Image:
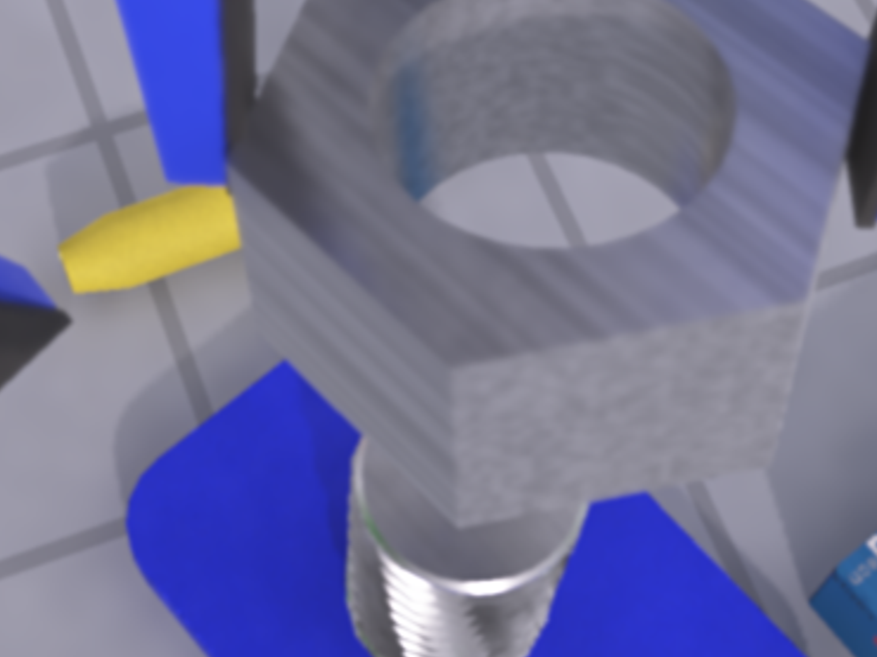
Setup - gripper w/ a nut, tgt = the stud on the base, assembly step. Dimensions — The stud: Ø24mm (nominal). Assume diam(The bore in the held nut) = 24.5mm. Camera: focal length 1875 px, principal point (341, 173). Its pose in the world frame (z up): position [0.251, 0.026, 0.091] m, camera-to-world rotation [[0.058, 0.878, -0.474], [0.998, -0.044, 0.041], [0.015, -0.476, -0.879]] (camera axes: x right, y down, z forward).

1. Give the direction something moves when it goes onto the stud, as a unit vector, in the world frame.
[0.00, 0.00, -1.00]
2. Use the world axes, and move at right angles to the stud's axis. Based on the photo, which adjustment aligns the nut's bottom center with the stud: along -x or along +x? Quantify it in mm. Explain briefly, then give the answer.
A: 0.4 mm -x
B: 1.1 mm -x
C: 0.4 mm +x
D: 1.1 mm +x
Move right ≈ -2.1 mm, along [0.32, 0.95, 0.00]
Move to the far side ≈ 0.5 mm, along [-0.95, 0.32, 0.00]
x: -2.1 × 0.32 + 0.5 × -0.95 = -1.1 mm
Answer: B
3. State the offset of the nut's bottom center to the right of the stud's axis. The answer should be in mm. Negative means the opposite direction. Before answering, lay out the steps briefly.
Bottom at (546, 278), stud at (472, 475)
Gap along the axis ≈ 47.4 mm
Pushed straight on, it lands at (492, 485)
Its miss has a component of 21.8 px right
Scale that way ≈ 10.28 px/mm
Offset = 21.8 / 10.28 = 2.1 mm
Answer: 2.1
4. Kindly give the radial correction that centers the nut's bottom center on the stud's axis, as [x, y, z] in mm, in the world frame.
[-1.1, -1.9, 0.0]
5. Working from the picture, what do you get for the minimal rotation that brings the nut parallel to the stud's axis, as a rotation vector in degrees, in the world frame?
[-4, 11, 0]
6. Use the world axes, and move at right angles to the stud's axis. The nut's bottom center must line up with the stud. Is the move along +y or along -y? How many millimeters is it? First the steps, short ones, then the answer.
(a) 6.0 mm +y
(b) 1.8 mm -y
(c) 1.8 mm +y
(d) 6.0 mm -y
Move right ≈ -2.1 mm, along [0.32, 0.95, 0.00]
Move to the far side ≈ 0.5 mm, along [-0.95, 0.32, 0.00]
y: -2.1 × 0.95 + 0.5 × 0.32 = -1.8 mm
Answer: b
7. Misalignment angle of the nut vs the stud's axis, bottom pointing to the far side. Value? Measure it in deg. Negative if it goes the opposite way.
-9
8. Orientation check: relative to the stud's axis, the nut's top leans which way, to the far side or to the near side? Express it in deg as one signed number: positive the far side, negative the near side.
9
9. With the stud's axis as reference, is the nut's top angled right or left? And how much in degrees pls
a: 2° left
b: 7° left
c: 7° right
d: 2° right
b
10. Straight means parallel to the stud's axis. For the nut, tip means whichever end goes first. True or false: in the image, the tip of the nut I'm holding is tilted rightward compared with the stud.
True
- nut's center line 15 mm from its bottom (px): (549, 152)
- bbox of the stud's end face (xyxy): [362, 372, 582, 583]
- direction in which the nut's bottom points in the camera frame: [0.07, 0.63, 0.78]
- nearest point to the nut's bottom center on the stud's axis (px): (520, 265)
